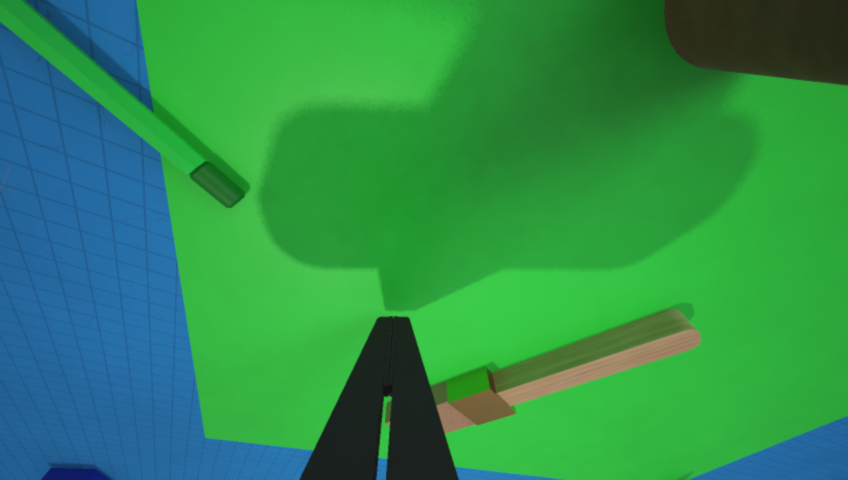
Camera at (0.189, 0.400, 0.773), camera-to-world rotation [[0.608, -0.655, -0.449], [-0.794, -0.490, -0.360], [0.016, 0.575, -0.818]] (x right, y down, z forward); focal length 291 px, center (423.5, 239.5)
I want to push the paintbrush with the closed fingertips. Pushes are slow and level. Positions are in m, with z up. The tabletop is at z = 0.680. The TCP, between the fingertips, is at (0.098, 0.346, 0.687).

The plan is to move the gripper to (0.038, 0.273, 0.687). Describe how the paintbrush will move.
It slides, and turns counterclockwise by about 20° (seen from above).
